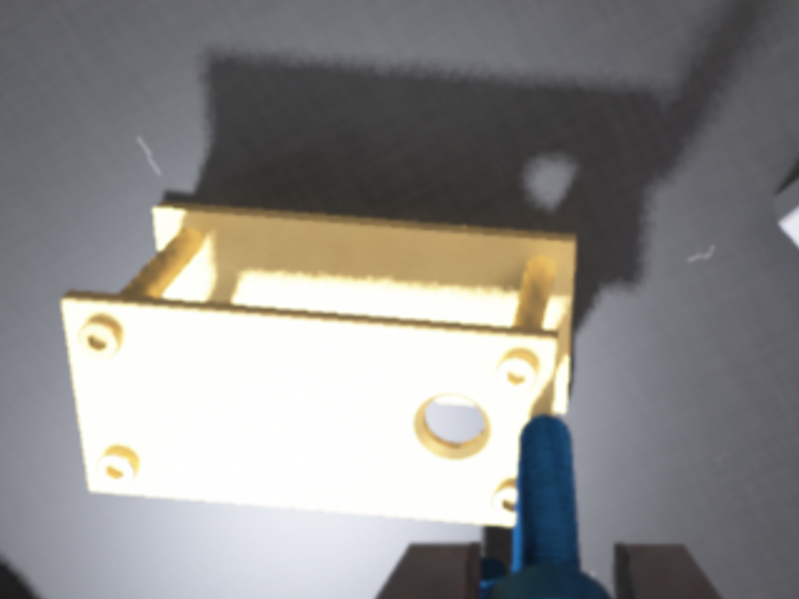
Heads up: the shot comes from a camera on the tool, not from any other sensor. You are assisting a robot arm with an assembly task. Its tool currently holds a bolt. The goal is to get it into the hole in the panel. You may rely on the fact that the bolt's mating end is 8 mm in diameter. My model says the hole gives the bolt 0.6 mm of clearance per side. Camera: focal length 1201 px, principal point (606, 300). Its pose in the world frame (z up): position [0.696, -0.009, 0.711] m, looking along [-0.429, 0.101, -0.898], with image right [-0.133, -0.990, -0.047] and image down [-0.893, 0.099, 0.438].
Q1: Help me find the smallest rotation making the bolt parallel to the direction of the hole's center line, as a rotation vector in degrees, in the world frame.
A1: [-7, -8, 0]
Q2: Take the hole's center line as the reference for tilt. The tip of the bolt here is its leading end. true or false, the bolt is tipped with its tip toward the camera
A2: false
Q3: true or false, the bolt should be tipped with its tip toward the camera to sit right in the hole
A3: true
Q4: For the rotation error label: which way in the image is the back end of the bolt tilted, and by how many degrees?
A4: Right, 4°
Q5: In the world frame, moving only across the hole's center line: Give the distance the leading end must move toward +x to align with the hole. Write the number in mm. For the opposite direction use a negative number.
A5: +1.8
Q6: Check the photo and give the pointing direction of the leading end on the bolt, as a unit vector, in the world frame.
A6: [-0.14, 0.12, -0.98]
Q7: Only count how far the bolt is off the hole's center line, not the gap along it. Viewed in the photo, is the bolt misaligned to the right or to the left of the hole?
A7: Right
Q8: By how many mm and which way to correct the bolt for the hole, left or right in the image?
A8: 13.4 mm left
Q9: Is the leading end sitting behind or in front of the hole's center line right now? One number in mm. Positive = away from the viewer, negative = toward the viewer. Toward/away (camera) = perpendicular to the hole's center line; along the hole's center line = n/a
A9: -3.3
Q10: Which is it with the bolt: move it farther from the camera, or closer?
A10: Move it farther from the camera, 3.3 mm.
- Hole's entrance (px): (452, 427)
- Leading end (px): (544, 437)
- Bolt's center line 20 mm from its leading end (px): (545, 500)
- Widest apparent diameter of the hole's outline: 62 px
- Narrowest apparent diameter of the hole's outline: 52 px
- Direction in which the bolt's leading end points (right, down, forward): [-0.06, -0.30, 0.95]
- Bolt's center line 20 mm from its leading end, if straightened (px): (530, 521)
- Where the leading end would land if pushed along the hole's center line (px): (546, 429)
